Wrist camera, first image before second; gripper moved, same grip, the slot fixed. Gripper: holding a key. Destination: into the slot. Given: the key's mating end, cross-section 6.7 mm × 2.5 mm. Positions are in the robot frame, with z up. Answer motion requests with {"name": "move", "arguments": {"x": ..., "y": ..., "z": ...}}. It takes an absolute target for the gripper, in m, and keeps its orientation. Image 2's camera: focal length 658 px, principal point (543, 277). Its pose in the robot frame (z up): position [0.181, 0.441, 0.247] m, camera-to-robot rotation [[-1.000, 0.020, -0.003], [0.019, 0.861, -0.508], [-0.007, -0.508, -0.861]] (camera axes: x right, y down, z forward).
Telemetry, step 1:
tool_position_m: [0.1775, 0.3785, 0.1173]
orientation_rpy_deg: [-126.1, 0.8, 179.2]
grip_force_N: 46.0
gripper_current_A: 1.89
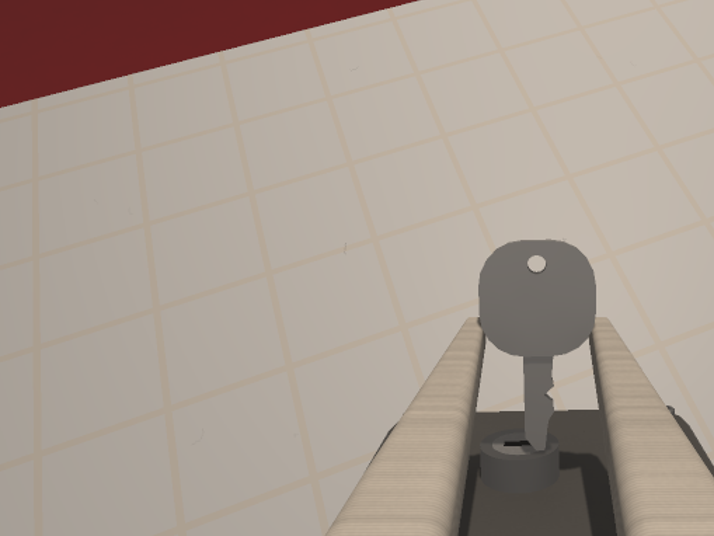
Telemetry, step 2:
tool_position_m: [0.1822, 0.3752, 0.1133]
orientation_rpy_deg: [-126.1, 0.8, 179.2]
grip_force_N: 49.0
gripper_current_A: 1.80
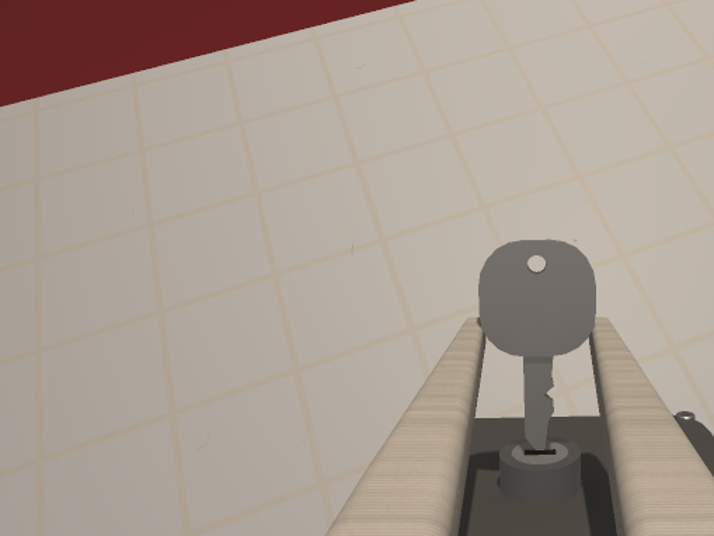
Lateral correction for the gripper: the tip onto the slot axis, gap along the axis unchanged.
{"name": "move", "arguments": {"x": 0.1823, "y": 0.3752, "z": 0.1133}}
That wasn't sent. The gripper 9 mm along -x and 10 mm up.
{"name": "move", "arguments": {"x": 0.1732, "y": 0.3752, "z": 0.1233}}
